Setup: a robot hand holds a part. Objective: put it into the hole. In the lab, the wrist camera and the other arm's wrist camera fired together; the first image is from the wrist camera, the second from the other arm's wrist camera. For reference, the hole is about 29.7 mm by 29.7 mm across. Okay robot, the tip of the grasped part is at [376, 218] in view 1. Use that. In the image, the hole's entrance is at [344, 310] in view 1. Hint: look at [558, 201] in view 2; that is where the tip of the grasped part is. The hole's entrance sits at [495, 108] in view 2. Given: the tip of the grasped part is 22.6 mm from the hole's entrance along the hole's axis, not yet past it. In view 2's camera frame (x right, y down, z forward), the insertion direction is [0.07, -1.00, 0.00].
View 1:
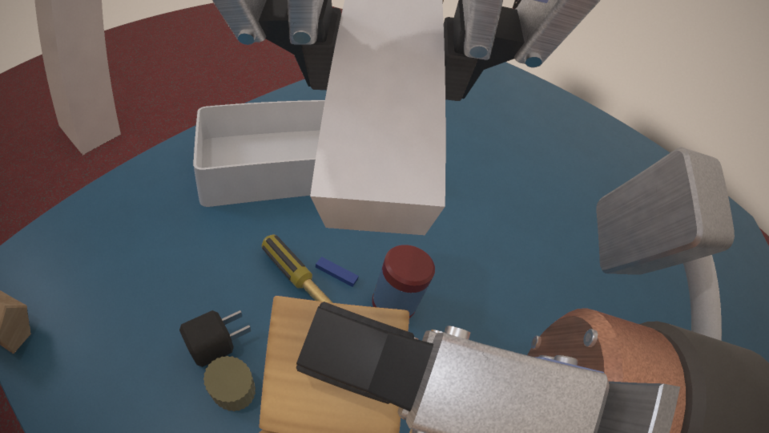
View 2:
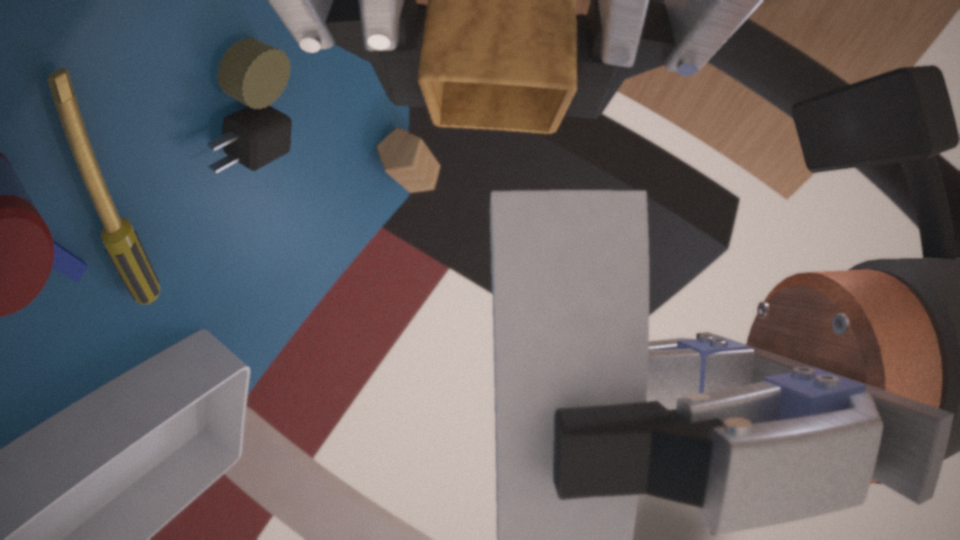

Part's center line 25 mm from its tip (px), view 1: [383, 132]
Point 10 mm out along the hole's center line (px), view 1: [348, 275]
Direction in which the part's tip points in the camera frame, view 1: [-0.07, 0.96, -0.26]
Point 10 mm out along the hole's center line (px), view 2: [493, 148]
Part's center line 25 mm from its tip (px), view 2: [561, 315]
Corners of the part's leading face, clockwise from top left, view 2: [491, 191], [646, 191], [606, 208], [490, 209]
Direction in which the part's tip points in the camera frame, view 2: [-0.02, -1.00, -0.02]
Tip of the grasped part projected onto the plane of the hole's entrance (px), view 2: [562, 104]
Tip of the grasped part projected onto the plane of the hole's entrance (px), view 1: [367, 307]
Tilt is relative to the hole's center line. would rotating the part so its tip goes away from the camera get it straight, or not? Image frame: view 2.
yes
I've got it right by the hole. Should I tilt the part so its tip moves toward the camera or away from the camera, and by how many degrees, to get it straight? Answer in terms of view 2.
Tip away from the camera, 2°
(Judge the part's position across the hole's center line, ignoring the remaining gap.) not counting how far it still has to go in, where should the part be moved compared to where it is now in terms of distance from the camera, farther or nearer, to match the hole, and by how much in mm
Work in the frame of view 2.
farther, 5.3 mm
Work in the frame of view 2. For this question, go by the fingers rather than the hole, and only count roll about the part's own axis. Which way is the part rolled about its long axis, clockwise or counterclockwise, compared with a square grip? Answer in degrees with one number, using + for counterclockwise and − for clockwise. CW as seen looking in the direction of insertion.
0
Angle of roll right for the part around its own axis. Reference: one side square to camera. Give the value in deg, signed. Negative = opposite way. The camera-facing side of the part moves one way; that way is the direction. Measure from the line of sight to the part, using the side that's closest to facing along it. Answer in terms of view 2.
10
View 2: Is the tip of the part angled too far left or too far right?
Too far left
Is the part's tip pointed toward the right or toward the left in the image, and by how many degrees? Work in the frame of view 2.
Toward the left, 5°
